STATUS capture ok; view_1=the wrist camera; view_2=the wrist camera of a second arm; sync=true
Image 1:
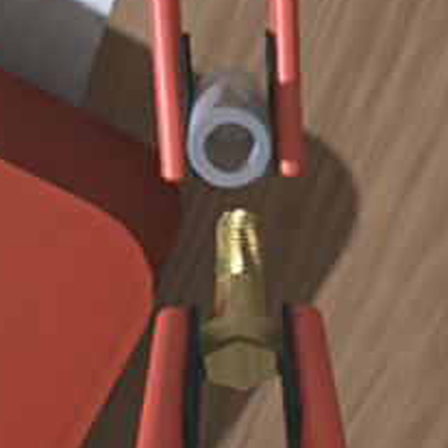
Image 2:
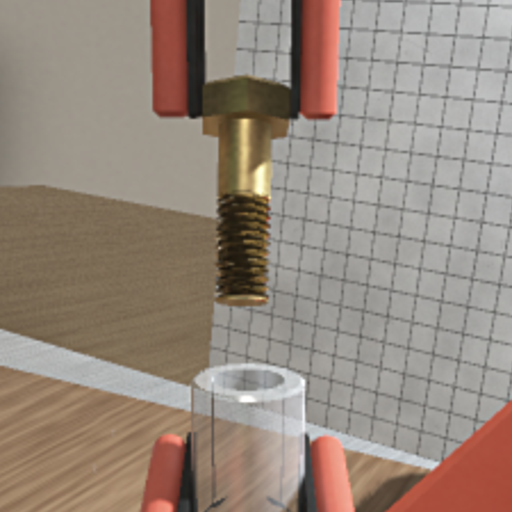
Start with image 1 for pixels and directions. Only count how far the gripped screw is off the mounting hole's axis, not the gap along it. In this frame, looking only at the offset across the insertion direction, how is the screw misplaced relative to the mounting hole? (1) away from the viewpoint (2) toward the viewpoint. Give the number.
1
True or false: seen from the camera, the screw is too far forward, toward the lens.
False
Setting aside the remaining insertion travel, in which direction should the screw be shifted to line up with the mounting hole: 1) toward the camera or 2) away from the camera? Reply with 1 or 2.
1
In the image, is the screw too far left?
No
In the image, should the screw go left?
Yes
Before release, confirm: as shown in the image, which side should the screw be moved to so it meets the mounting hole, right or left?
Left
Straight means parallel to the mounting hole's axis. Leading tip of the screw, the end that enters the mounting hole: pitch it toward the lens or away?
Away
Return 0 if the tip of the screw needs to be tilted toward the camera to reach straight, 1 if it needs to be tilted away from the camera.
1
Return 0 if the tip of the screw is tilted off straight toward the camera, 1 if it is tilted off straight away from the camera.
0
